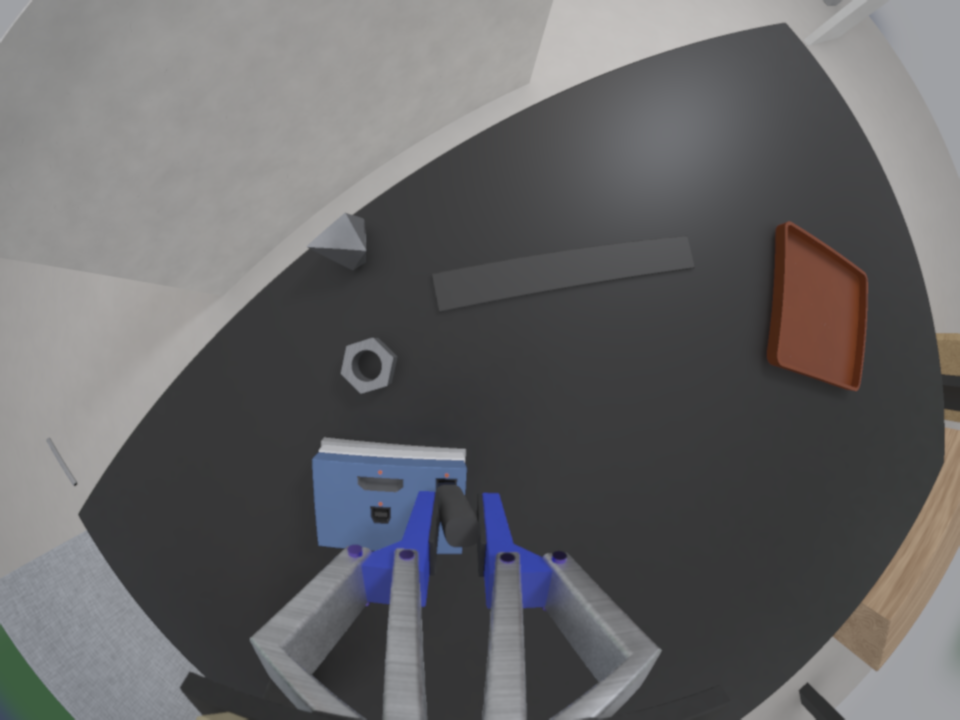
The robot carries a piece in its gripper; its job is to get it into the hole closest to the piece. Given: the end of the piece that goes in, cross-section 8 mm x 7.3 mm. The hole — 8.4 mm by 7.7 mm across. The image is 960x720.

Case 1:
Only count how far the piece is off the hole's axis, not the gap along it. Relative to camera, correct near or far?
Far
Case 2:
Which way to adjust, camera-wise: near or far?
Far.
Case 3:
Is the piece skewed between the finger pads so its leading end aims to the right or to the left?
left
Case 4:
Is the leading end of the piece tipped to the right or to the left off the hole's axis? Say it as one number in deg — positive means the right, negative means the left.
-4
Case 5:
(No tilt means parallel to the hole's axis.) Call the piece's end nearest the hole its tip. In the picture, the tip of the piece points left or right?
left
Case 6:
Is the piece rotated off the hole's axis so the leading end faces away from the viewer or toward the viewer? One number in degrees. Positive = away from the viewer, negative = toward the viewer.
6
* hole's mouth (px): [446, 487]
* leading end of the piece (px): [445, 489]
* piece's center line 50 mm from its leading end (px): [461, 529]
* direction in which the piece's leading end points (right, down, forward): [-0.20, 0.05, 0.98]
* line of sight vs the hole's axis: 23°
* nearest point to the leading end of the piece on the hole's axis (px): [447, 493]
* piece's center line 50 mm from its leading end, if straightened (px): [454, 542]
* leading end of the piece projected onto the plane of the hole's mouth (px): [444, 483]
